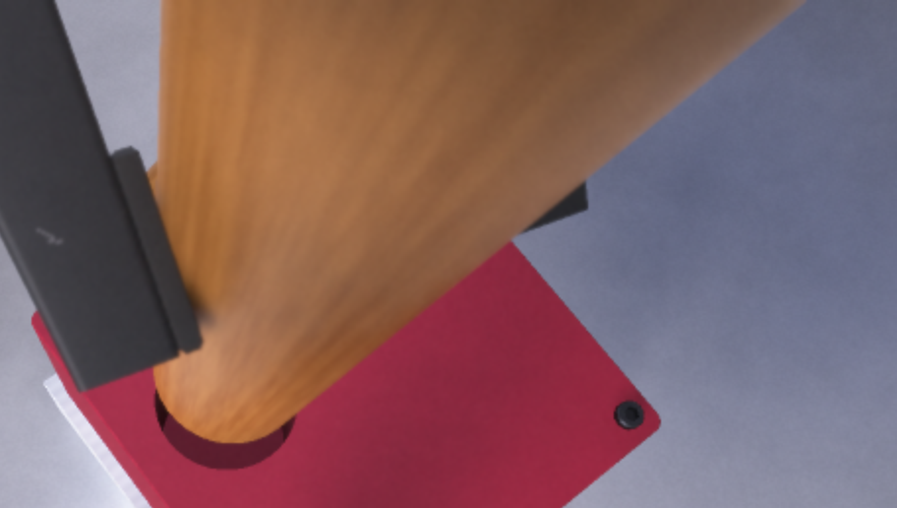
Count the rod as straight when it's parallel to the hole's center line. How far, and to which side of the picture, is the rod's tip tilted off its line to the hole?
4.5° to the left

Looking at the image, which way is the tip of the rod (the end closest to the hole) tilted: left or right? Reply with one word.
left

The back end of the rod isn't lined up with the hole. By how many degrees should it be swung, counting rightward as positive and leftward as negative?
-4.5°

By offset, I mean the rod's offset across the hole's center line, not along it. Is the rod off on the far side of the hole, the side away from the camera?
Yes

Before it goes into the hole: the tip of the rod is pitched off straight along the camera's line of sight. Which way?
Away from the lens

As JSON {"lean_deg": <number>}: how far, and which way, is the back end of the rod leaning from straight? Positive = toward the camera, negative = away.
{"lean_deg": 8.1}

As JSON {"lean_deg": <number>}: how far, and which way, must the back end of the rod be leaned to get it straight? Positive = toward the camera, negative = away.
{"lean_deg": -8.1}
